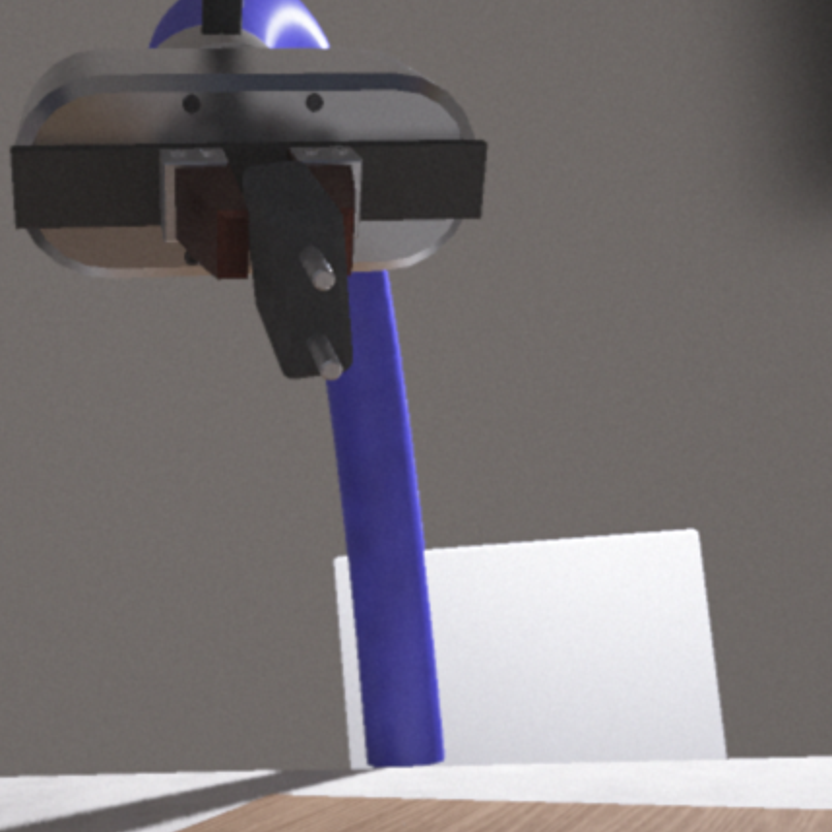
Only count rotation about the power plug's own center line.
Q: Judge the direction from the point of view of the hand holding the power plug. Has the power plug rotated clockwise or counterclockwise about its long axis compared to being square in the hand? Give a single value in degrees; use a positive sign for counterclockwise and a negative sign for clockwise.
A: -6
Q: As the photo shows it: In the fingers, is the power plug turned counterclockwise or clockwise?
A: Counterclockwise
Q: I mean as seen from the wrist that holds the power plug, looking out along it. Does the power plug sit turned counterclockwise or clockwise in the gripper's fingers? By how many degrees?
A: 6 degrees clockwise
